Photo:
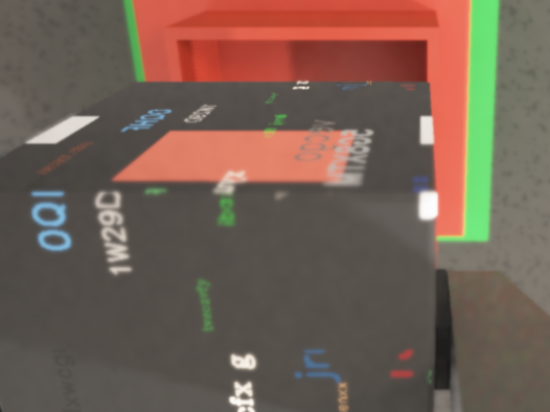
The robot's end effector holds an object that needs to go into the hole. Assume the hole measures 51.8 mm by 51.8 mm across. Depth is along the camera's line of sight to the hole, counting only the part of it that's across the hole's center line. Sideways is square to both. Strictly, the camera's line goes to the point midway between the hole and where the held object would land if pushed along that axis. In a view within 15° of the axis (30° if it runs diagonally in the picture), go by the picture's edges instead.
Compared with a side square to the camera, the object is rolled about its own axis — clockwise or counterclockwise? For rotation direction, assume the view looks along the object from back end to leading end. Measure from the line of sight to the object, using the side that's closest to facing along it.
Counterclockwise
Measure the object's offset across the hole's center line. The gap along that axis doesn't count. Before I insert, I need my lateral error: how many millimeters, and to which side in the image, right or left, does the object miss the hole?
1.6 mm, right
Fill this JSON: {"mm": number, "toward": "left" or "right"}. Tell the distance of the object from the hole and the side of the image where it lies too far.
{"mm": 1.6, "toward": "right"}
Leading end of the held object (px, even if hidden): (293,214)
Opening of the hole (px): (309,158)
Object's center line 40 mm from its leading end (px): (236,347)
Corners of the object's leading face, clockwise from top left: (141,84), (425,85), (424,326), (180,325)
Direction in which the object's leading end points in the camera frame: [0.00, -0.38, 0.92]
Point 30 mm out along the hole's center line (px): (284,213)
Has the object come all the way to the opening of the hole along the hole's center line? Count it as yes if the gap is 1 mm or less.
No
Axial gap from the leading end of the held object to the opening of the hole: 30.4 mm
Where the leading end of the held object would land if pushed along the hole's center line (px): (317,159)
